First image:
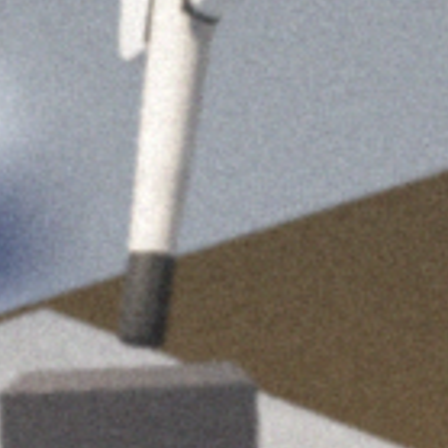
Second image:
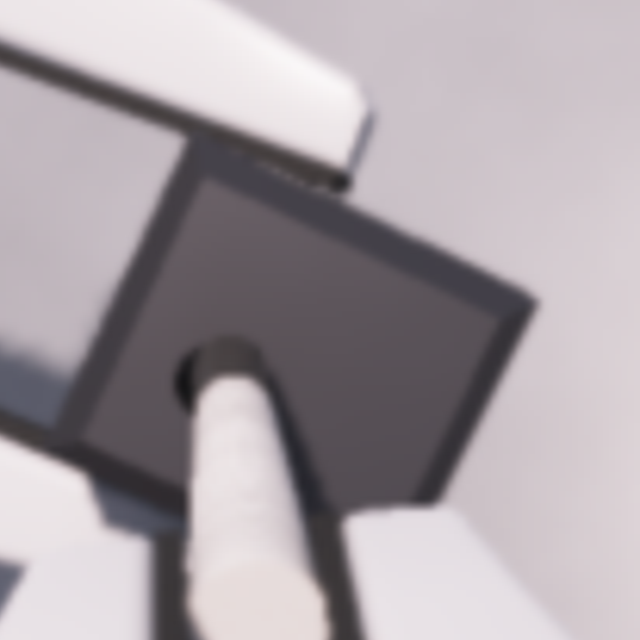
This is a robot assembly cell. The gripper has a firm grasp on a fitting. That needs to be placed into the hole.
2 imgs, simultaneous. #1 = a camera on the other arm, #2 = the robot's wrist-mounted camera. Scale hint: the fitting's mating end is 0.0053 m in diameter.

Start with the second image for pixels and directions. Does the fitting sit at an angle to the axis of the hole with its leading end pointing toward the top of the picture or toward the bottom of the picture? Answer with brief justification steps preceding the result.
Leading end at (229, 369)
30 mm back along its center line: (246, 520)
If it were straight, that would be at (219, 424)
The difference has a component of 97.7 px toward the bottom of the picture
At about 16.38 px/mm, that's 97.7 / 16.38 = 6.0 mm
Its back end leans asin(6.0 / 30) = 12° that way, so its leading end points toward the top of the picture
=> Up
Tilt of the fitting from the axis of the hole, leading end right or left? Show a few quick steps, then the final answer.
Leading end at (229, 369)
30 mm back along its center line: (246, 520)
If it were straight, that would be at (219, 424)
The difference has a component of 25.9 px right
At about 16.6 px/mm, that's 25.9 / 16.6 = 1.6 mm
Its back end leans asin(1.6 / 30) = 3° that way, so its leading end points left
=> Left
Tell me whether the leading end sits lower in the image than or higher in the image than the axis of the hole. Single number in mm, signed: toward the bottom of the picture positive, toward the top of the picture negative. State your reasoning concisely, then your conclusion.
Leading end at (229, 369), hole at (215, 383)
Gap along the axis ≈ 3.2 mm
Pushed straight in, it lands at (230, 364)
Its miss has a component of 19.0 px toward the top of the picture
Scale that way ≈ 13.47 px/mm
Offset = 19.0 / 13.47 = 1.4 mm
=> -1.4
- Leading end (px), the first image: (141, 343)
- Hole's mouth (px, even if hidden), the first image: (158, 371)
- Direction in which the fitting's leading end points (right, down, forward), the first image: [-0.12, 0.99, -0.12]
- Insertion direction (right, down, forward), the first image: [0.04, 1.00, 0.01]
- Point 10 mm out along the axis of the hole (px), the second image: (211, 400)
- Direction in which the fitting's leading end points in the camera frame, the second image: [-0.08, -0.36, 0.93]
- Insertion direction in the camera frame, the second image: [-0.03, -0.17, 0.99]
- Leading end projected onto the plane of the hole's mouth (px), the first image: (142, 372)
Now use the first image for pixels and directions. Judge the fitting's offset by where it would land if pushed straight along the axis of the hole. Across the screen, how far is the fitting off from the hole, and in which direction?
1.7 mm to the left
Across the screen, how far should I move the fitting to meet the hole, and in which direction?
1.7 mm to the right
